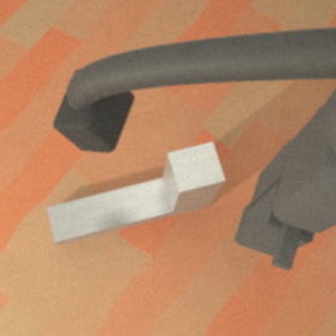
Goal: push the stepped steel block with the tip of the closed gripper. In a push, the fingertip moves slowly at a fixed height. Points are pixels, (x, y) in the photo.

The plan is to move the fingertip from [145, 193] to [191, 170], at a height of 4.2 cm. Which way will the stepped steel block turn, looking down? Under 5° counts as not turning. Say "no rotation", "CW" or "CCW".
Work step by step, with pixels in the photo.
In the photo, it goes mostly right.
The center of mass is at [156, 194]. Projected to the push's height, it's at [157, 186].
The push's line passes through the center of mass.
Pushing right, through the center of mass, slides it with almost no turn.
Answer: no rotation
